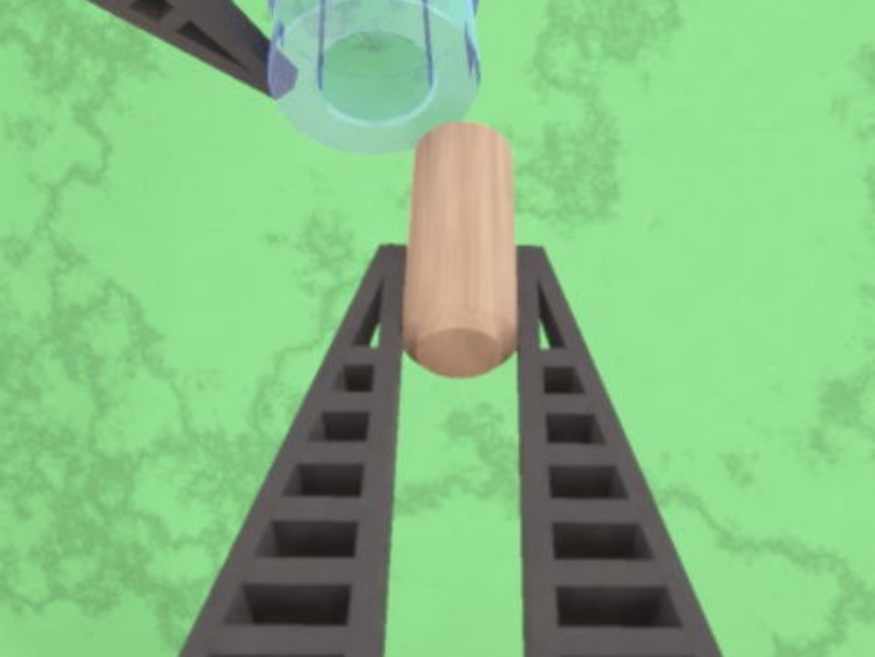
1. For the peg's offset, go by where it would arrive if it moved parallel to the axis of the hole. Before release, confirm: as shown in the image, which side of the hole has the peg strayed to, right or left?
Right
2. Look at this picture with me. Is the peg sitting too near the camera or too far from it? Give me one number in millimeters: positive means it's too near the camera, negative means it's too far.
-14.1 mm
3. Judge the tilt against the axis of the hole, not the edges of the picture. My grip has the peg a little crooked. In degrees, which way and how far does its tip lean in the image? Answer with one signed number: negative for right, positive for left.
-5°
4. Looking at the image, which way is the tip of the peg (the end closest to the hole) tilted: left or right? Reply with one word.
right
